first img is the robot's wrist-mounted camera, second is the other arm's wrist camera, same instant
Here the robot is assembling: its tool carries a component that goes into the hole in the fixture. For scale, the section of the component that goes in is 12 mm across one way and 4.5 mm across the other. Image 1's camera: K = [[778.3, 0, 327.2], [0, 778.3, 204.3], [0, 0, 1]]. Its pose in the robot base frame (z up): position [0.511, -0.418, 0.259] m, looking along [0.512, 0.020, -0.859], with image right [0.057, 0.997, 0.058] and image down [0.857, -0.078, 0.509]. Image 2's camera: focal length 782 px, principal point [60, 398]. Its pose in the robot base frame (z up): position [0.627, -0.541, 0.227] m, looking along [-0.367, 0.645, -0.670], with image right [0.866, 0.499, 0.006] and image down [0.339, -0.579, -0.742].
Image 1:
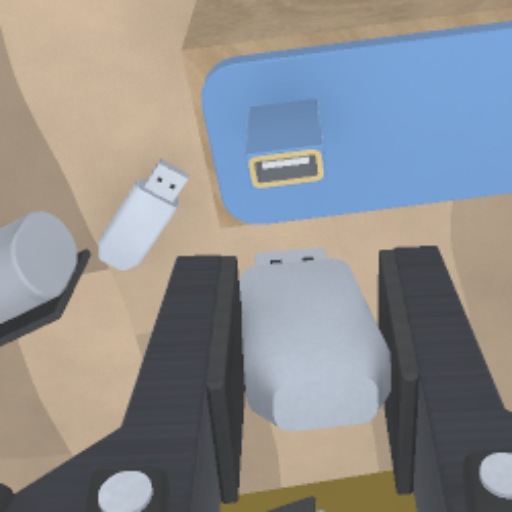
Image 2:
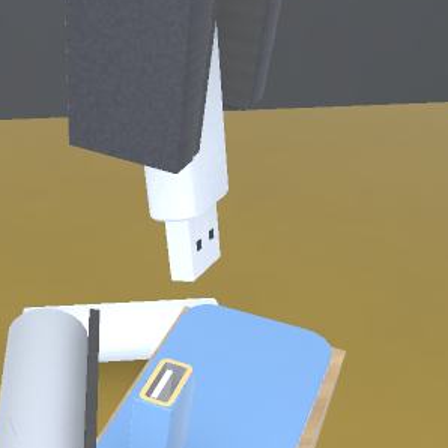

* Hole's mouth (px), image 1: [286, 168]
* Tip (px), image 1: [289, 262]
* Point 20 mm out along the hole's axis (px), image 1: [287, 220]
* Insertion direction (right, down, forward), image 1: [-0.06, -0.51, 0.86]
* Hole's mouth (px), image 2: [166, 381]
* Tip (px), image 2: [196, 268]
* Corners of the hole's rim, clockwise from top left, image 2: [166, 361], [187, 368], [166, 403], [144, 395]
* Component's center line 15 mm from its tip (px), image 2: [188, 188]
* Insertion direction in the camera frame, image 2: [-0.01, 0.74, 0.67]
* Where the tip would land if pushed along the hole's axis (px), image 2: [179, 386]
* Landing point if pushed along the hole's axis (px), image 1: [287, 181]
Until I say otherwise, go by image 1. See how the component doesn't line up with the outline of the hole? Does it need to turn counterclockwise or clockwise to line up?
counterclockwise
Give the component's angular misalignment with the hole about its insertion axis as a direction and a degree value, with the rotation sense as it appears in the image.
clockwise 5 deg
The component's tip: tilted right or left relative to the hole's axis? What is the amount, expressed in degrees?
Left, 4°
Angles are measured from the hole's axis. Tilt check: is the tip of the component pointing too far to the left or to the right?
left
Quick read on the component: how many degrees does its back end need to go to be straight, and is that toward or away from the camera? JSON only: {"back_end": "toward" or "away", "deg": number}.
{"back_end": "away", "deg": 15}
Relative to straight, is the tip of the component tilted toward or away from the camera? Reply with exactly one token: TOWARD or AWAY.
AWAY
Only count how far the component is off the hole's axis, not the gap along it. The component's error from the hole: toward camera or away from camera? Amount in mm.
Away from camera, 3.0 mm.
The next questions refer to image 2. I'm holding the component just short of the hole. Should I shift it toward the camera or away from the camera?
I should shift it away from the camera.
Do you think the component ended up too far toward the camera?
Yes
